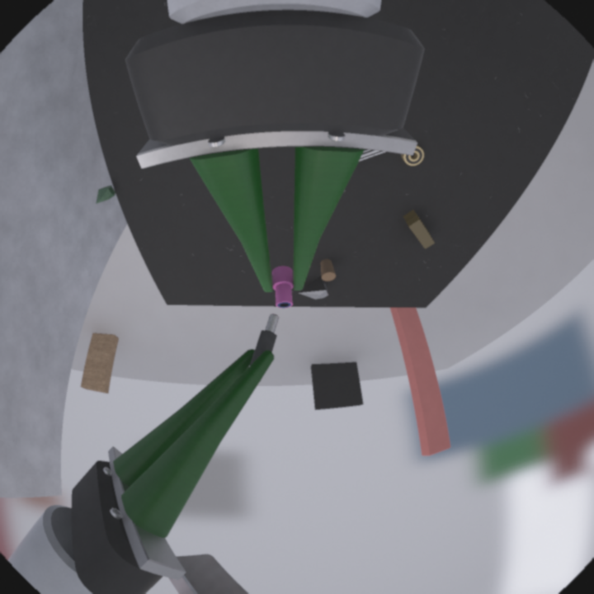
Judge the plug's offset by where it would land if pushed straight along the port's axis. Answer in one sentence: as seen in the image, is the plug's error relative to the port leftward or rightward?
Its error is leftward.

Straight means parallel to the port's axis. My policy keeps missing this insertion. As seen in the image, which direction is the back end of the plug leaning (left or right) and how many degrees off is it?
Left, 19 degrees

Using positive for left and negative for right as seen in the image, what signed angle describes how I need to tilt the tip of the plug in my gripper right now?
19°

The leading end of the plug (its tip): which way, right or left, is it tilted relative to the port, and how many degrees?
Right, 19°

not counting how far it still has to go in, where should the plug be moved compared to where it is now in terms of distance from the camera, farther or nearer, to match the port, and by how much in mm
farther, 7 mm
